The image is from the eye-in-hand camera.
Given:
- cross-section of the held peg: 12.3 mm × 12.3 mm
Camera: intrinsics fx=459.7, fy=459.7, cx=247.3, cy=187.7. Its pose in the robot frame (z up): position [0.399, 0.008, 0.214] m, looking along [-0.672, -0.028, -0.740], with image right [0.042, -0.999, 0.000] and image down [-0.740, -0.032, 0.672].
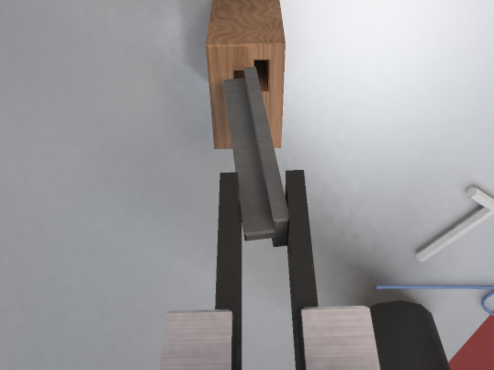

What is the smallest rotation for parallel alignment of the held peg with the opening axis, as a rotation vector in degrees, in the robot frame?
[-7, 4, 0]
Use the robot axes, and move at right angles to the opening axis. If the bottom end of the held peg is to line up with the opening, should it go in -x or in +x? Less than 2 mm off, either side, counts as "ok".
ok
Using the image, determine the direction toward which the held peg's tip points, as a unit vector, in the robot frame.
[0.08, 0.11, -0.99]
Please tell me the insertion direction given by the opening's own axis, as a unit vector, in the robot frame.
[0.00, 0.00, -1.00]
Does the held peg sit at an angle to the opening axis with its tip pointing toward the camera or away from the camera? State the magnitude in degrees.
Toward, 5°
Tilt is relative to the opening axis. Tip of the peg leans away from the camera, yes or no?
No
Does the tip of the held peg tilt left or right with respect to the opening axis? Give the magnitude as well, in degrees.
Left, 6°
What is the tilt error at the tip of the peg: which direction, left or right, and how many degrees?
Left, 6°
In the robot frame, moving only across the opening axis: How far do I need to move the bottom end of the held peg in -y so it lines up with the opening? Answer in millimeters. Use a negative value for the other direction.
+4.3
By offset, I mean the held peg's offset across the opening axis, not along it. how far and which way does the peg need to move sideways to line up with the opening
4.3 mm right
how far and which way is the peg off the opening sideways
4.3 mm left
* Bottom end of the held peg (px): (240, 81)
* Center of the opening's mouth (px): (251, 76)
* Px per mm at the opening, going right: 2.5
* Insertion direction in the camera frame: [0.00, -0.67, 0.74]
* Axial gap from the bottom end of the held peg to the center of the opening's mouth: 5.8 mm
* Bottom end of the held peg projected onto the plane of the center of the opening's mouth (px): (240, 73)
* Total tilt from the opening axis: 8°
